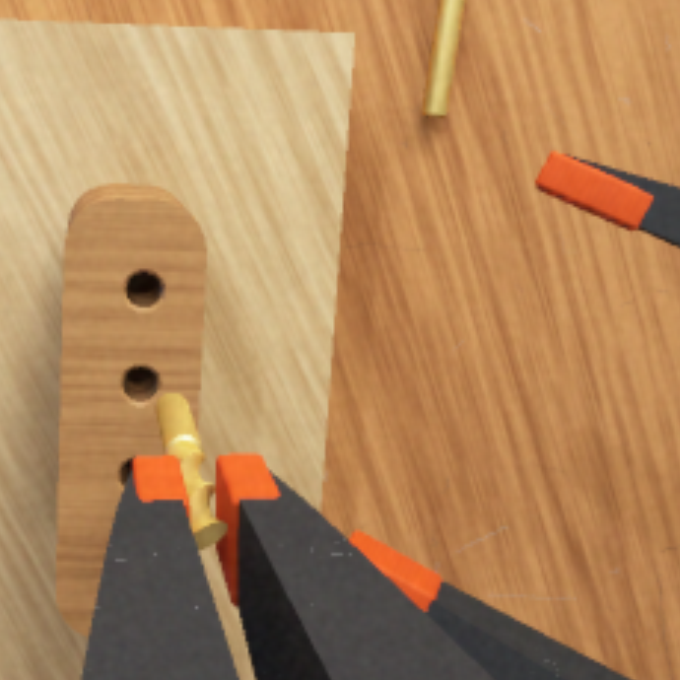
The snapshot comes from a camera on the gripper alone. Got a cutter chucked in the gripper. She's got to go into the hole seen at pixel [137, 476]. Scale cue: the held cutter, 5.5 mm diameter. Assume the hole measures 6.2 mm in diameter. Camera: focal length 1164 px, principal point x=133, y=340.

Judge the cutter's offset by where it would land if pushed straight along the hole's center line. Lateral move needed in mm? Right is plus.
-8.0 mm
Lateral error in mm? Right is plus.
8.0 mm
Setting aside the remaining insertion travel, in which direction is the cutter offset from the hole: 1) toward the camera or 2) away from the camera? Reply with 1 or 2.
1
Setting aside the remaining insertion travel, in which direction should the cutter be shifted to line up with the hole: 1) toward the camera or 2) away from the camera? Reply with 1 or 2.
2
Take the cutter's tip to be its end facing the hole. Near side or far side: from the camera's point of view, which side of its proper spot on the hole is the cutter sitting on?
Near side
